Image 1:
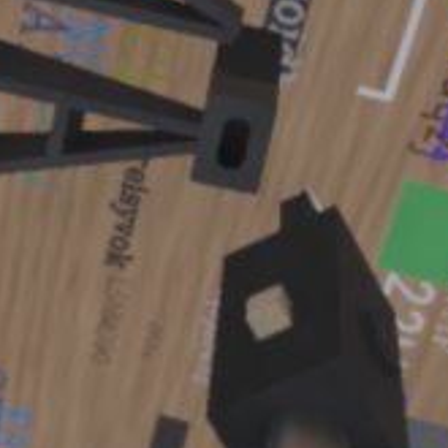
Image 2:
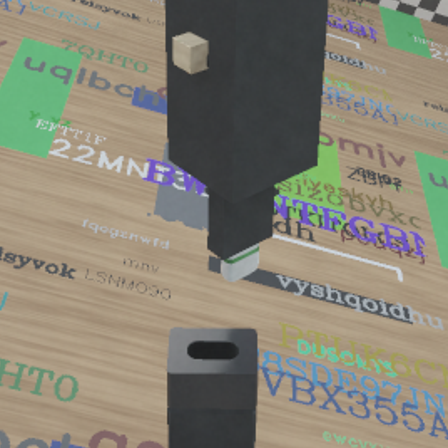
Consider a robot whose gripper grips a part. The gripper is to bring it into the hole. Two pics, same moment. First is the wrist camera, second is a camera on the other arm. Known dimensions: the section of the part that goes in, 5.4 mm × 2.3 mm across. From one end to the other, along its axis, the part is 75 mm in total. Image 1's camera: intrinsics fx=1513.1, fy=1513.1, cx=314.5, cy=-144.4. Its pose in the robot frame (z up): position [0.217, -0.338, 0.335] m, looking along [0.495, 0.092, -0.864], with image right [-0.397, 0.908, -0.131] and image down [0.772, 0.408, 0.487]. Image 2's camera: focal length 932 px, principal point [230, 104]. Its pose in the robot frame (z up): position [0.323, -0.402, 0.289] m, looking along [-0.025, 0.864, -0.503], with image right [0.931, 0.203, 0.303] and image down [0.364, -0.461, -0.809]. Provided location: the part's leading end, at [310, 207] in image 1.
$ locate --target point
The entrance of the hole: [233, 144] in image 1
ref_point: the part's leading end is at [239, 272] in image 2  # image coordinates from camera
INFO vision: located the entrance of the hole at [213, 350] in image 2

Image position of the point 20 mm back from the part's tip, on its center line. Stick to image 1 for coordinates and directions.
[310, 303]
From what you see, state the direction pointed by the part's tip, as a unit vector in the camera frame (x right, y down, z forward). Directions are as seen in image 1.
[0.00, -0.24, 0.97]
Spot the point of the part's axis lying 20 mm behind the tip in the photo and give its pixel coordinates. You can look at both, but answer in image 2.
[243, 138]
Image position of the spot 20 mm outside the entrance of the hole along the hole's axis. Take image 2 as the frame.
[215, 215]
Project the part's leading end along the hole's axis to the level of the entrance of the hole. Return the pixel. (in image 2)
[239, 298]
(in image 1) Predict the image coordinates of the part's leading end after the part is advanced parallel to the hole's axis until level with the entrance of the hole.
[311, 189]
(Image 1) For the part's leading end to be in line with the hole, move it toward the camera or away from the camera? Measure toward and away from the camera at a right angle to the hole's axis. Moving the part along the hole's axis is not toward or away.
toward
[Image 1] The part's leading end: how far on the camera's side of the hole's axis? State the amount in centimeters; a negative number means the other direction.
-0.46
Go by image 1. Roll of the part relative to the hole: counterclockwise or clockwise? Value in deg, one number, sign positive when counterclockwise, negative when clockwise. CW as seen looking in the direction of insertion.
+39
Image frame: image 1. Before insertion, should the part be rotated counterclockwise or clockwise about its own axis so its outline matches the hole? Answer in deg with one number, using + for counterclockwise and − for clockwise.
-39
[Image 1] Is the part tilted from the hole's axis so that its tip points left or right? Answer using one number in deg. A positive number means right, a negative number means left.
-1
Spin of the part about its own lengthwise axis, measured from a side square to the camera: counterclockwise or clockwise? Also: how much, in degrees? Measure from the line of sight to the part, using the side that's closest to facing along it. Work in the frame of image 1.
counterclockwise, 27°
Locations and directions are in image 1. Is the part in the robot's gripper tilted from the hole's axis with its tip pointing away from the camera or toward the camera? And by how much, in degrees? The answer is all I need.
0°
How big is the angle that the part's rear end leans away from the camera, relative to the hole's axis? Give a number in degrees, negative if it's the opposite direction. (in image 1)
0
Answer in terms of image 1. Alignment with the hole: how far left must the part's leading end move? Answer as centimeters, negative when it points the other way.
+0.91
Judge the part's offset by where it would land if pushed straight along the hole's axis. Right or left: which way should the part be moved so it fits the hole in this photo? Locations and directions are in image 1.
left
